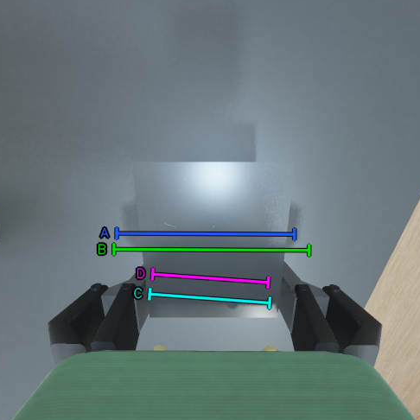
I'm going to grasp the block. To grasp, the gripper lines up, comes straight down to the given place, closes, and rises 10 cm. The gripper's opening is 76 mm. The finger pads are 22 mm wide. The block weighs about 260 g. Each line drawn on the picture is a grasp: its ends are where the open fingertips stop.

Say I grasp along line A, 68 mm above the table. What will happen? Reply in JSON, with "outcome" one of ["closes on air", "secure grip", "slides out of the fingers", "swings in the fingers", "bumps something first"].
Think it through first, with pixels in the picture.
Open fingertips: [116, 233] and [294, 234]
Way in: clear.
The fingers overlap it by 5 mm from their tips.
Width at the pads: 58 mm
Once gripped, the pads press on it head-on.
Weight: about 260 g
Center of mass: [214, 223], 4 mm horizontally from the middle of where it's gripped
The pads can hold that.
Answer: {"outcome": "secure grip"}
